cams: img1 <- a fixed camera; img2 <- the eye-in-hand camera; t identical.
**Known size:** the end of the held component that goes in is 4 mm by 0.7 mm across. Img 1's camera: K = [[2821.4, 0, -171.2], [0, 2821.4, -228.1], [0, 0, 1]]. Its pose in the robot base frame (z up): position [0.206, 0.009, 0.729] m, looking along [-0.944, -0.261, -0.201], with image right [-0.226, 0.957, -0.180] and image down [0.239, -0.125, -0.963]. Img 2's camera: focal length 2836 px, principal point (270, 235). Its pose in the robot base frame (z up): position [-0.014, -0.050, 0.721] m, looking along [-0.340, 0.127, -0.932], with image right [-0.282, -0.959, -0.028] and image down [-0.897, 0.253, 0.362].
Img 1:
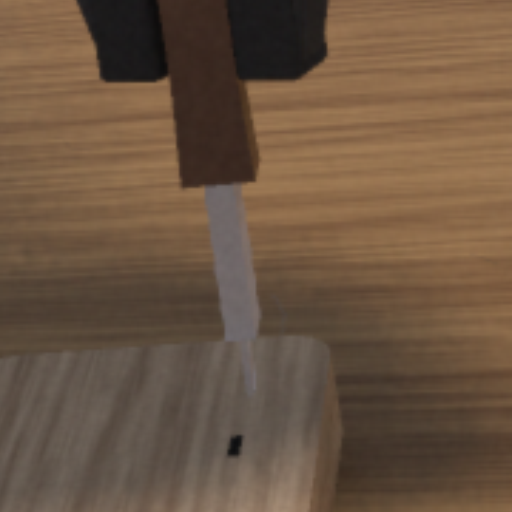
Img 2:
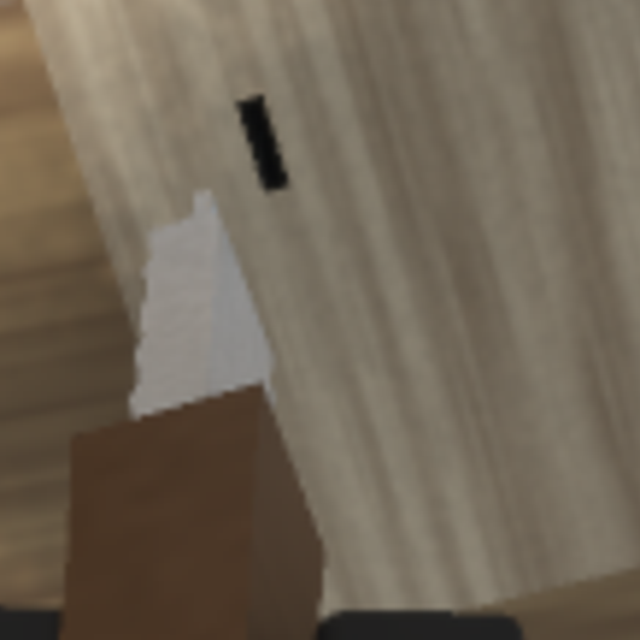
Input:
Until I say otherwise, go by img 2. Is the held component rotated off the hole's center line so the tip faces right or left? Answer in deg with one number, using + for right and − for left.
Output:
-1
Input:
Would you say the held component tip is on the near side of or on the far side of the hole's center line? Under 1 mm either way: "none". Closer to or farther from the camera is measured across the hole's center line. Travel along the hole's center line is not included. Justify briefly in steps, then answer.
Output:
Img 2: tip at (216, 229), hole at (263, 144)
Img 1: tip at (252, 389), hole at (234, 446)
Let g be the gap along the axis, d the offset away from img 2's camera, and s the offset to the right in img 2
s ≈ -1.7 mm
In img 2 it looks 3.9 mm out along the axis: 0.33 g + 0.94 d + 0.02 s = 3.9
In img 1 it looks 5.2 mm out along the axis: 0.9 g + 0.37 d + 0.23 s = 5.2
Solving: g = 5.2 mm, d = 2.3 mm
So: Far side
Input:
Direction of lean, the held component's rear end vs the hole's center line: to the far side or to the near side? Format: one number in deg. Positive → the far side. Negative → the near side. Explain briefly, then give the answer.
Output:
If it were straight, the held component would be seen about 21° from end-on
It's seen about 26° from end-on
Its rear end leans 26 - 21 = 5° to the far side, so its tip points to the near side
So: 5
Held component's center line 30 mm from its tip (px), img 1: (210, 99)
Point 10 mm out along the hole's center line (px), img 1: (219, 354)
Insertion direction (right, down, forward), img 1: [0.18, 0.96, 0.20]
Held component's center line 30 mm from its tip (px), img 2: (192, 610)
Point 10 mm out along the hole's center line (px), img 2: (256, 224)
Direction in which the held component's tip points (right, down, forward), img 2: [0.01, -0.43, 0.90]
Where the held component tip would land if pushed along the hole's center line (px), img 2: (221, 187)
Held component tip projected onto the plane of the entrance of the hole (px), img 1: (260, 438)
